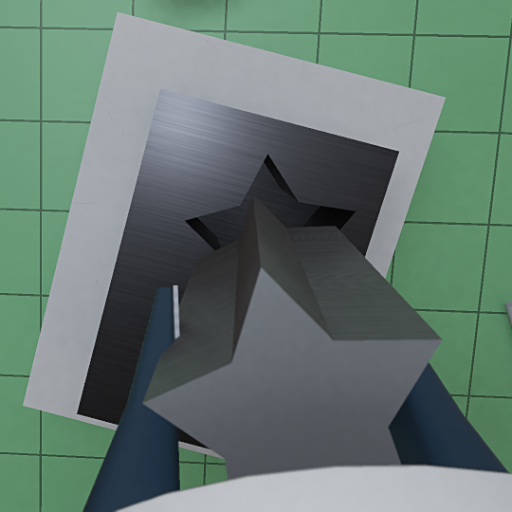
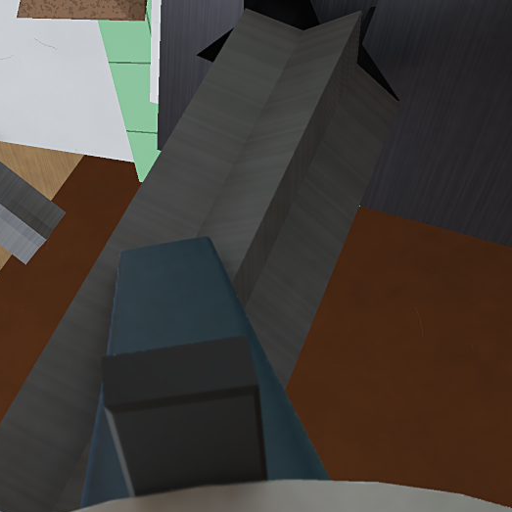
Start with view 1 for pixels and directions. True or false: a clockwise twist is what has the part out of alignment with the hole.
False
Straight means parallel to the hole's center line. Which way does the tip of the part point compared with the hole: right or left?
Right
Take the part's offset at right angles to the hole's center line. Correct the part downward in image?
No
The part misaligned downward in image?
Yes
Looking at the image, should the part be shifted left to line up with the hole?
No
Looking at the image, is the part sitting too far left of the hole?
Yes
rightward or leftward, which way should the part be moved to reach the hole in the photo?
rightward
